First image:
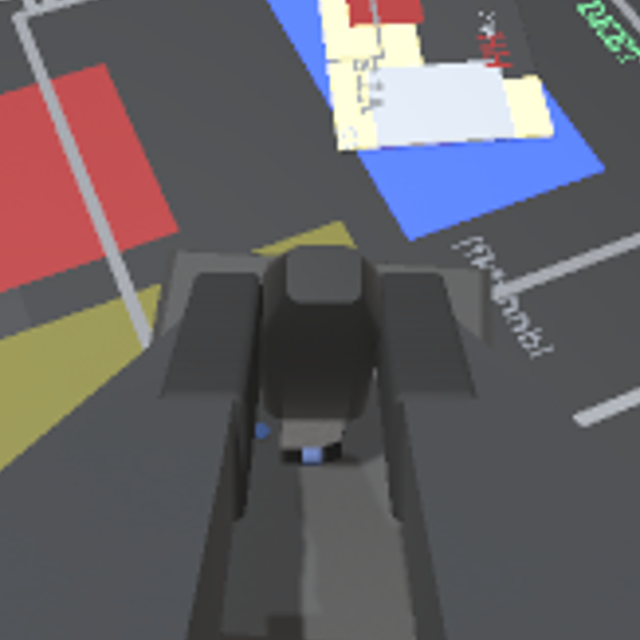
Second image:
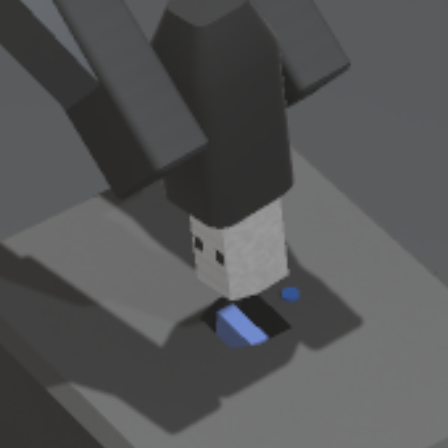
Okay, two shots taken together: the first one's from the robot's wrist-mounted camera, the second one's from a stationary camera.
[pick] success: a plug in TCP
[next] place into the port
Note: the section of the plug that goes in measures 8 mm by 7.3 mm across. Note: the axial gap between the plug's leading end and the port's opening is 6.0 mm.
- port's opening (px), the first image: [312, 435]
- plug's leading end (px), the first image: [311, 418]
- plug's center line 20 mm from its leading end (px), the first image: [317, 349]
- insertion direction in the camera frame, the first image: [0.00, 0.67, 0.74]
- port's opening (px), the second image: [242, 319]
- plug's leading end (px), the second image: [239, 275]
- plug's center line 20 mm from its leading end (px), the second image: [222, 132]
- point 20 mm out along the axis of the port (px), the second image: [246, 185]
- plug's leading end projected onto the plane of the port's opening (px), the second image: [238, 314]
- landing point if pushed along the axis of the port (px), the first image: [311, 441]
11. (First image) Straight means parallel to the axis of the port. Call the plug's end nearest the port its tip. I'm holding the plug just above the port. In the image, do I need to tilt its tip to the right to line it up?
Yes
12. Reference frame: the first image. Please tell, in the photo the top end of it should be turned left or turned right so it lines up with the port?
left
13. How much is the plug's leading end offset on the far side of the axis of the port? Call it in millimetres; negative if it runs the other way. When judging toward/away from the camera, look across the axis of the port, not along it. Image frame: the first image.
-0.8
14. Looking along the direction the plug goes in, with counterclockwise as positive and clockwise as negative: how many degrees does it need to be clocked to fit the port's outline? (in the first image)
-4°
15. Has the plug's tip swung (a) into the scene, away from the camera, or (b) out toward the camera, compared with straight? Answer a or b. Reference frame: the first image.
a
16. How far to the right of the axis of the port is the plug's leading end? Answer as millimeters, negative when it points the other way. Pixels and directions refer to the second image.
-0.5
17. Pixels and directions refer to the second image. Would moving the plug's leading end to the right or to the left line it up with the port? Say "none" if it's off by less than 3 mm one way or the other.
none
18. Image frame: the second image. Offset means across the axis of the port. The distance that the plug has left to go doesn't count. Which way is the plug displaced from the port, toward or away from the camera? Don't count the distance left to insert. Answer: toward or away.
away
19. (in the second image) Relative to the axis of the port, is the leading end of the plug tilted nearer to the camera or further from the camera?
nearer
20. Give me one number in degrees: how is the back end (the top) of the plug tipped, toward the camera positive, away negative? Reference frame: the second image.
-4°
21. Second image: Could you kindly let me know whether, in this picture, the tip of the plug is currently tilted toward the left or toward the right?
The tip is tilted toward the right.
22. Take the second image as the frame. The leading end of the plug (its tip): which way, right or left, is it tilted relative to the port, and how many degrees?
Right, 7°
